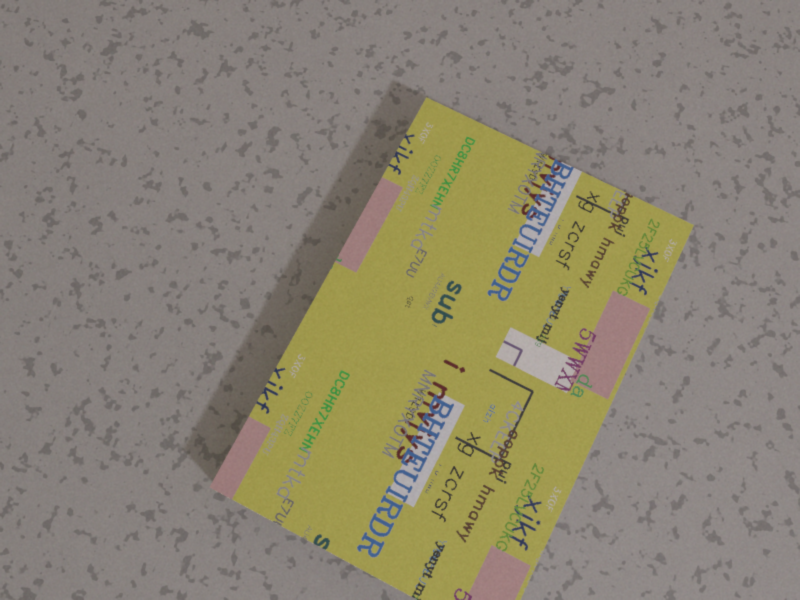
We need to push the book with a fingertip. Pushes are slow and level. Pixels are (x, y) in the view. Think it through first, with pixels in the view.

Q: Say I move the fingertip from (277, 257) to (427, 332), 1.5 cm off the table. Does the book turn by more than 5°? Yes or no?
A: Center of mass: (458, 355)
Looking along the push, its line passes 0.2 cm left of the center of mass.
That leaves almost no lever to turn it.
Answer: No
